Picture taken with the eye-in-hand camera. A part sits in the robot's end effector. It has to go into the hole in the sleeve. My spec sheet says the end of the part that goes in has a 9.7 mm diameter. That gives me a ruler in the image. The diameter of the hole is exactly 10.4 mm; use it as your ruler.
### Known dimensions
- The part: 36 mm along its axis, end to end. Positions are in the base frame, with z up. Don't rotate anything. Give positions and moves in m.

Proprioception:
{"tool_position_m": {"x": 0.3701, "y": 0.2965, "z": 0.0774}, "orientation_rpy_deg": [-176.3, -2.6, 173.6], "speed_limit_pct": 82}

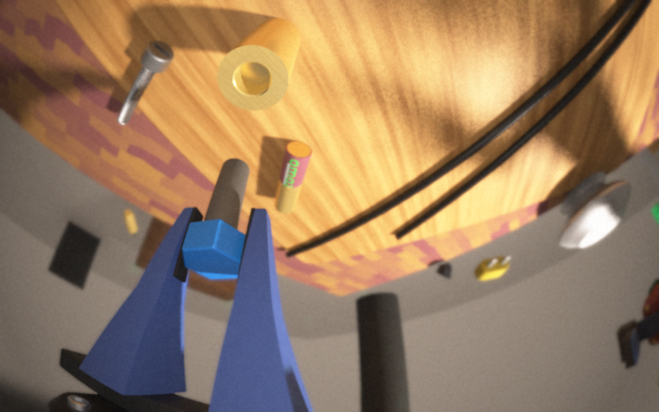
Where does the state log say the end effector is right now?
{"x": 0.3701, "y": 0.2965, "z": 0.0774}
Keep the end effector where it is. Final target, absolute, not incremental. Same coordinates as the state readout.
{"x": 0.3701, "y": 0.2965, "z": 0.0774}
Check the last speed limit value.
82%
